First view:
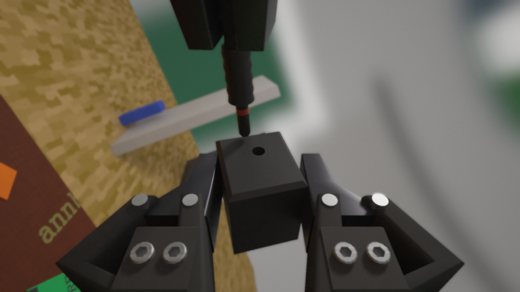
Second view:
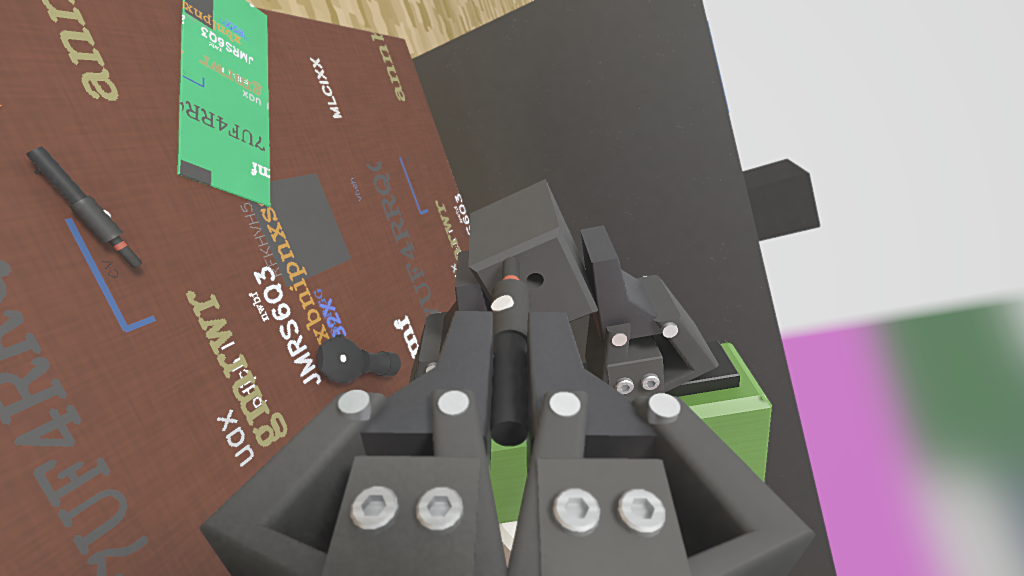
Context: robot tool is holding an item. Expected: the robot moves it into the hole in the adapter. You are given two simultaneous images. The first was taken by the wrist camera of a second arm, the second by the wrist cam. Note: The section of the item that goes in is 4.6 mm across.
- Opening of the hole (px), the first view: (258, 151)
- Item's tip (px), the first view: (244, 134)
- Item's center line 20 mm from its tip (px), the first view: (240, 87)
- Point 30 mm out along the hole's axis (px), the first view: (259, 76)
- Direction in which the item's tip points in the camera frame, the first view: [0.05, 0.76, 0.64]
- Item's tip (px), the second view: (511, 262)
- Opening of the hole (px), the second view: (535, 280)
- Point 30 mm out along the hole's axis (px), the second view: (547, 350)
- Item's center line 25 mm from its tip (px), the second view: (510, 318)
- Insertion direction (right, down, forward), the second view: [-0.06, -0.55, 0.83]
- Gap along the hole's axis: 1.7 mm
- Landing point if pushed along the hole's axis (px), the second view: (510, 259)
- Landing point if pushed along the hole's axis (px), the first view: (245, 137)
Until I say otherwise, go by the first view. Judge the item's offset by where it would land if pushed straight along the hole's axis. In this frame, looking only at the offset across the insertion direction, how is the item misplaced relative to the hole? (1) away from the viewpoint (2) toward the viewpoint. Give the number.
1
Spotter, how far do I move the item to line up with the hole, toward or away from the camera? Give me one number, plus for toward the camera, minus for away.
+8.1 mm
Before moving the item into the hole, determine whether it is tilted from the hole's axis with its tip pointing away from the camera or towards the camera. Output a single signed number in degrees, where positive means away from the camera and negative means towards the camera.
-1
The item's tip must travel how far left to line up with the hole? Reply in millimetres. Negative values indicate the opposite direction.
-5.1
